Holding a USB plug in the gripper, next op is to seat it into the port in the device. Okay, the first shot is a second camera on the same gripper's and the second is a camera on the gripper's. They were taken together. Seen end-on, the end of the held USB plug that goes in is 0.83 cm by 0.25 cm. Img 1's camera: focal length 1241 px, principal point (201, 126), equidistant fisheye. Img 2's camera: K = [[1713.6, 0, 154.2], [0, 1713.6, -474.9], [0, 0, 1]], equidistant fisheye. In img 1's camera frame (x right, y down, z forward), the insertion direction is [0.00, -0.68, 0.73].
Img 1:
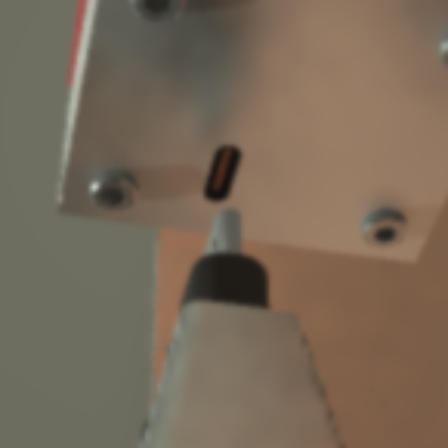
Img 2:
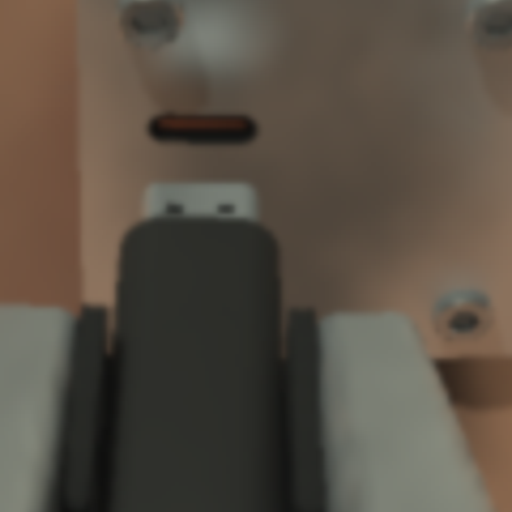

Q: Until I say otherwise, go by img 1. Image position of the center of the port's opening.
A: (222, 174)
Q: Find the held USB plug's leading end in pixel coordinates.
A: (222, 234)
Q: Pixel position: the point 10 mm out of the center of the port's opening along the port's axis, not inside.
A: (223, 245)
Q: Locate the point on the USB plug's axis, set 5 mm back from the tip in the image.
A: (223, 271)
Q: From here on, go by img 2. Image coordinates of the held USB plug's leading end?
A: (200, 194)
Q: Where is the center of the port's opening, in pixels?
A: (202, 129)
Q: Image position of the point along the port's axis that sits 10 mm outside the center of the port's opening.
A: (201, 207)
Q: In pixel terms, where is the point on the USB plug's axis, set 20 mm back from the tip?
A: (196, 379)
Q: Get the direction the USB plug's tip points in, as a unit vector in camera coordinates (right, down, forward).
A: [0.04, -0.27, 0.96]
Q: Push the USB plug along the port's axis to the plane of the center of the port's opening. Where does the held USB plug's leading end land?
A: (202, 129)
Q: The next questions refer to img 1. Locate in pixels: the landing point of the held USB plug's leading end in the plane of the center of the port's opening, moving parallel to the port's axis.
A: (221, 174)
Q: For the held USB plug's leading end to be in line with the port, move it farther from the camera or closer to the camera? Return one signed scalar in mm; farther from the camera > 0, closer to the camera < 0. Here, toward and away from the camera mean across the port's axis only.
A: 0.0
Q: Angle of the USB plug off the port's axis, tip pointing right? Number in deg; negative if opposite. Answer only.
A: 0
